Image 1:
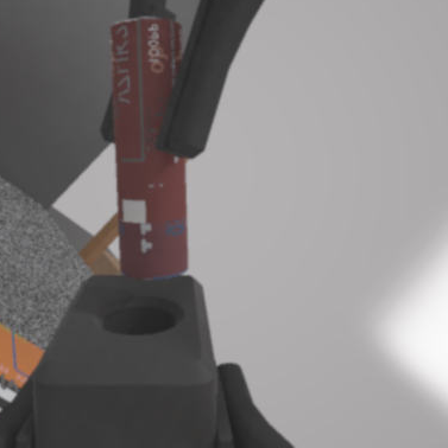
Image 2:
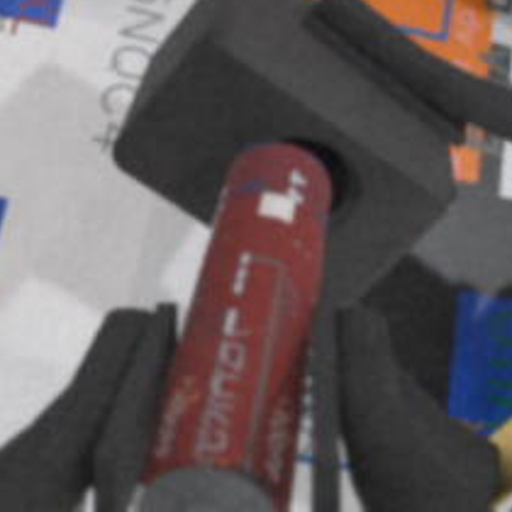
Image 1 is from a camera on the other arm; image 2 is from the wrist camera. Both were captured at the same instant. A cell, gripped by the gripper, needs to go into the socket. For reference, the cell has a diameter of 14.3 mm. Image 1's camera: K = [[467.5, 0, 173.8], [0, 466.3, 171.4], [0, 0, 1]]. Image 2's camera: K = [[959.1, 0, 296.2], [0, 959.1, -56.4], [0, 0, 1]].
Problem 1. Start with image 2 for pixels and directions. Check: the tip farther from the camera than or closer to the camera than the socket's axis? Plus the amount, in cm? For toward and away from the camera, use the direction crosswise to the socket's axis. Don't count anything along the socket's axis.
Closer, 0.51 cm
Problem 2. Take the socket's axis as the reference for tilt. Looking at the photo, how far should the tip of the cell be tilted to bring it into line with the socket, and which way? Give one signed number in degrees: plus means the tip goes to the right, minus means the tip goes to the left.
-3°
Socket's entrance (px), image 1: (139, 313)
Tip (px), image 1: (154, 270)
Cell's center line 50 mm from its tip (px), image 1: (146, 25)
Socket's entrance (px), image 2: (299, 187)
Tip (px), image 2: (278, 185)
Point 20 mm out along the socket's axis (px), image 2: (289, 282)
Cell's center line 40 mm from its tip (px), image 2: (228, 427)
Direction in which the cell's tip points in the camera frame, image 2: [0.11, -0.36, 0.93]
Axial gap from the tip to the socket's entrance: 0.73 cm
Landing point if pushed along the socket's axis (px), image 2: (282, 155)
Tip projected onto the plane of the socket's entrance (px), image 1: (154, 303)
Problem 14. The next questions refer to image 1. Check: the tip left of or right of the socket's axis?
Right
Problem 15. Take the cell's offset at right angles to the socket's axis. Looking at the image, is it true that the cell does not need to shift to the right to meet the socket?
Yes
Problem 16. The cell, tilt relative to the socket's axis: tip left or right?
Right
